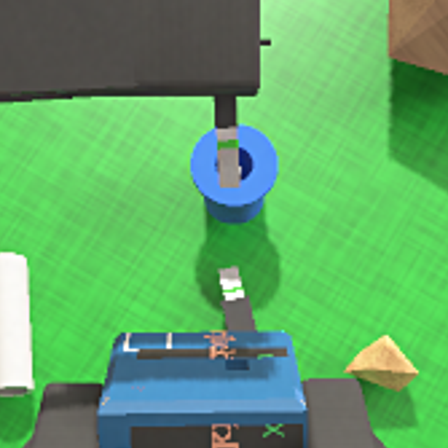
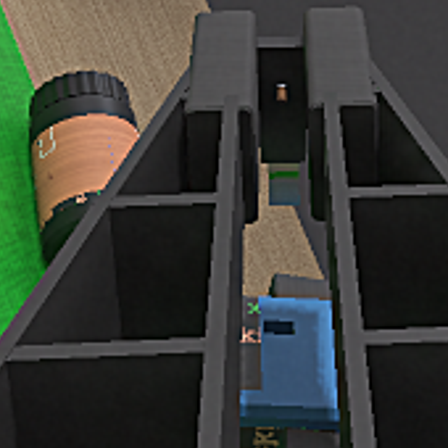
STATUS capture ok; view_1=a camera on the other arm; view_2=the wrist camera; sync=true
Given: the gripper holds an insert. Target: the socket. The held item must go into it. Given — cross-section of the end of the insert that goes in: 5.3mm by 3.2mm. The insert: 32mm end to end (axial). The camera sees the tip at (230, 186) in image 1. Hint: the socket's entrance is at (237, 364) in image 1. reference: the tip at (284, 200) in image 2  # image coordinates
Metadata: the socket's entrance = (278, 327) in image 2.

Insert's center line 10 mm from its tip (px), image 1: (226, 121)
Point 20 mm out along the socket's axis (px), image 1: (236, 243)
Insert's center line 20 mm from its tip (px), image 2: (282, 103)
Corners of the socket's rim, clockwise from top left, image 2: (262, 320), (293, 321), (294, 335), (263, 333)
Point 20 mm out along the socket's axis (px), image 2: (292, 238)
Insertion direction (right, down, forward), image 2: [-0.14, 0.90, 0.41]
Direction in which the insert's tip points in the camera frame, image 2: [0.00, 0.89, 0.46]
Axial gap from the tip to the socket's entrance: 0.029 m
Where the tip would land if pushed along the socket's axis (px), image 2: (265, 330)
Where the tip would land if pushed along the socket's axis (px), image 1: (231, 359)
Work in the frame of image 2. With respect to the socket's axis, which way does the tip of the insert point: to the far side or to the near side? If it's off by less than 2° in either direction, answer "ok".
Far side
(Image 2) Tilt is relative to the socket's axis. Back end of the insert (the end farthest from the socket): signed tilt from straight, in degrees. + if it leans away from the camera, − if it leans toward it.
-4°
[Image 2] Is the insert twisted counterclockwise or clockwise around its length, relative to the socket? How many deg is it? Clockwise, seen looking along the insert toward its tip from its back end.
2° clockwise
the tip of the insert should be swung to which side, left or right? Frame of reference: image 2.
left
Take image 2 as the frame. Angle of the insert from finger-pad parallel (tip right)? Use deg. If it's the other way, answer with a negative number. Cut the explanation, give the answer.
0
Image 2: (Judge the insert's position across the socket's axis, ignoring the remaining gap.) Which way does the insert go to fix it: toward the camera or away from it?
Away from the camera, 1 mm.
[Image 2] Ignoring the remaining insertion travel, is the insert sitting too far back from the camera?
No.
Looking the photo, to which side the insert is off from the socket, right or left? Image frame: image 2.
Left
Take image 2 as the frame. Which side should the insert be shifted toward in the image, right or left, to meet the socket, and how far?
Right, 2 mm
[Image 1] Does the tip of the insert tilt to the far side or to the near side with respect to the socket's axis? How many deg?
8° to the near side
